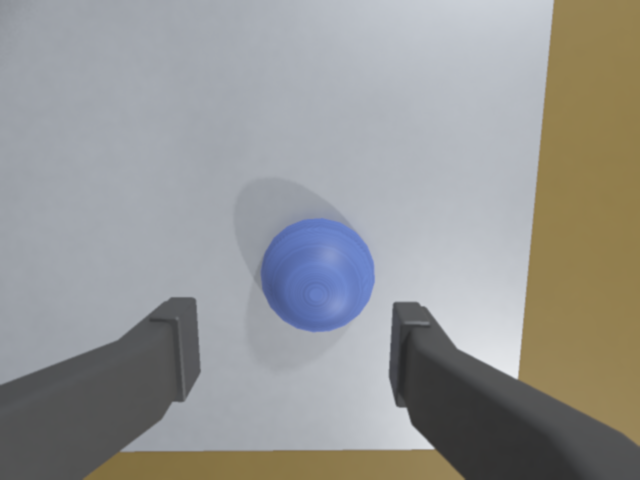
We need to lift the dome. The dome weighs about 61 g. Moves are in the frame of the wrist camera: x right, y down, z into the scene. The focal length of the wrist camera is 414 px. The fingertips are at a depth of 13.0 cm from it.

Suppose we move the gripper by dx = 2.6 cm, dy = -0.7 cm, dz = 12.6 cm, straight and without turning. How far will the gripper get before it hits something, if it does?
About 10.5 cm
